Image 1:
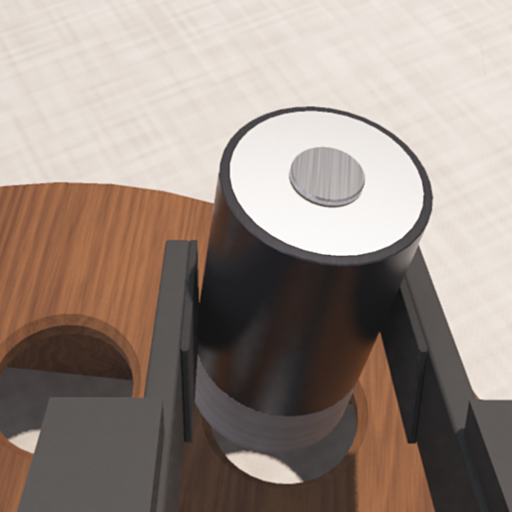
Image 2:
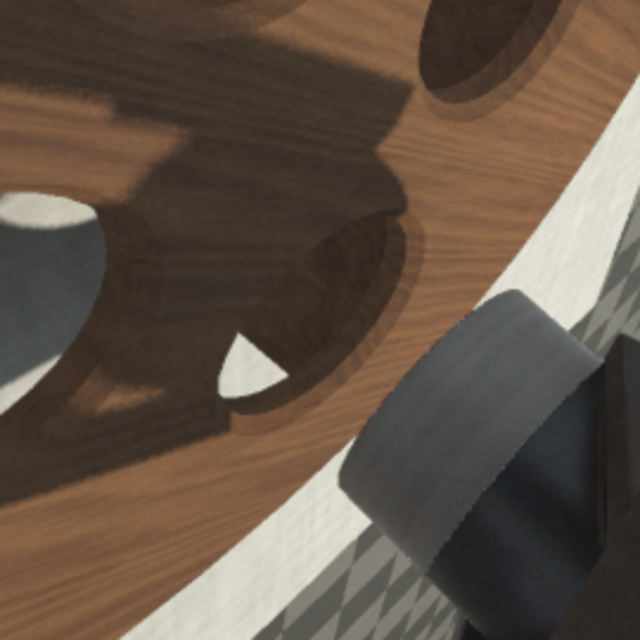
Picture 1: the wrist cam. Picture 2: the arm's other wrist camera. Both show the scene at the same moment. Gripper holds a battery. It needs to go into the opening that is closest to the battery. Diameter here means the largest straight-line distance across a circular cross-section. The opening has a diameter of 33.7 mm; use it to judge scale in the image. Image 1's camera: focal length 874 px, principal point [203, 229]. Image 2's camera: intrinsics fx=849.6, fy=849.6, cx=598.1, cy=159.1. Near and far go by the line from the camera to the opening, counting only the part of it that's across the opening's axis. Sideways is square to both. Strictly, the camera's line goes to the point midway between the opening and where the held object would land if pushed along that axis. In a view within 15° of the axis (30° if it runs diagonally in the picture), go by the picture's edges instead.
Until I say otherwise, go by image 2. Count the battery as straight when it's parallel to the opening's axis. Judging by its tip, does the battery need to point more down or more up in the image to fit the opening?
down

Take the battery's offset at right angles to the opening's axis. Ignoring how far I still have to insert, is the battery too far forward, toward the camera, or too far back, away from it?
It's too far forward.

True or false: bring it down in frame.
True

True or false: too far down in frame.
False

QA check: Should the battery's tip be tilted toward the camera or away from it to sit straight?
The tip should be tilted 6° away from the camera.

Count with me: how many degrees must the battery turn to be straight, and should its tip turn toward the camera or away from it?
6 degrees, away from the camera.
